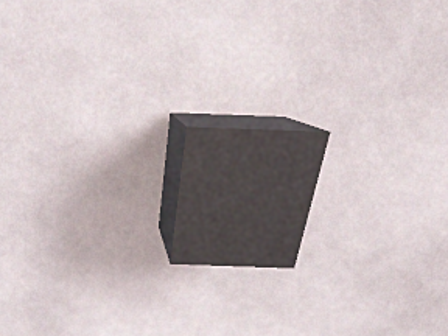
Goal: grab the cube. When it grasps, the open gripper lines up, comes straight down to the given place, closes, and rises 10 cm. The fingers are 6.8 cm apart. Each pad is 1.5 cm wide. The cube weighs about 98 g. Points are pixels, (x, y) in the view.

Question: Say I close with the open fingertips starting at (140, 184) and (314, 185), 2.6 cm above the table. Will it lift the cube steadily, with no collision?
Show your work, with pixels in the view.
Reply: Way in: clear.
The fingers overlap it by 2.2 cm from their tips.
Width at the pads: 4.7 cm
Once gripped, the pads press on it head-on.
Weight: about 98 g
Center of mass: (229, 187), 0.2 cm horizontally from the middle of where it's gripped
The pads can hold that.
Answer: Yes
